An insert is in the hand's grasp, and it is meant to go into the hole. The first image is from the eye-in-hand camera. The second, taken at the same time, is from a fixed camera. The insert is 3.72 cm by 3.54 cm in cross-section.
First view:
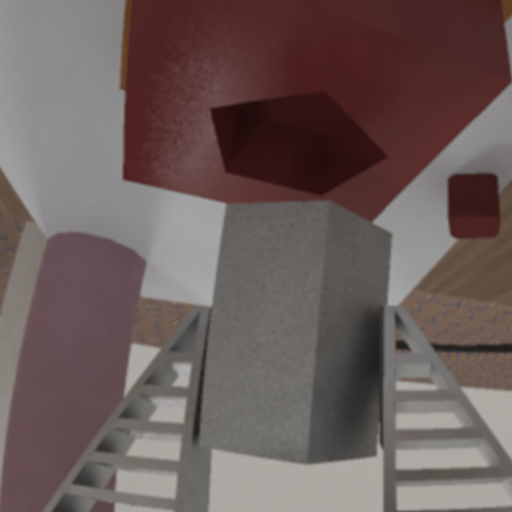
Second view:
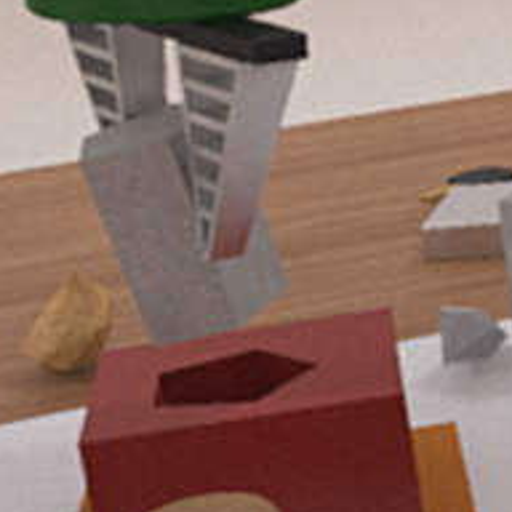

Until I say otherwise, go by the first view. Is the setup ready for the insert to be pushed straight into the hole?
Not yet. Swing the insert's back end 10 degrees toward the camera, pivoting on its leading end. Move the insert 5.2 mm left. Then slide it straight in.
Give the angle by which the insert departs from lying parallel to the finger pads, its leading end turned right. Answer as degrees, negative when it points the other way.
5
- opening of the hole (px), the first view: (293, 148)
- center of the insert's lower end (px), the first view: (305, 225)
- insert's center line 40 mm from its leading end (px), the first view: (287, 407)
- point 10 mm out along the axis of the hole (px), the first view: (287, 183)
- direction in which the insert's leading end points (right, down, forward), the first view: [0.07, -0.97, 0.22]
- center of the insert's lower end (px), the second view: (215, 311)
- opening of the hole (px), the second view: (229, 378)
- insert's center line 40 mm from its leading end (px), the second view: (157, 163)
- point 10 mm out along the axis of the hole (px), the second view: (222, 341)
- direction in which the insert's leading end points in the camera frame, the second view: [0.29, 0.88, 0.39]
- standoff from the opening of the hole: 19.6 mm
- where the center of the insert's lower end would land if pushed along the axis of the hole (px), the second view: (229, 385)
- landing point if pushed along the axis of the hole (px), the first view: (314, 153)
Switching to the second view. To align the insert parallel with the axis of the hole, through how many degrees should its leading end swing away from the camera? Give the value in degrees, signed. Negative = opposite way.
-2
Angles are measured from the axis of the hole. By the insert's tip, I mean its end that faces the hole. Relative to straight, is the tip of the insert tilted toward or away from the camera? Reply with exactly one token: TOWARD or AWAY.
AWAY
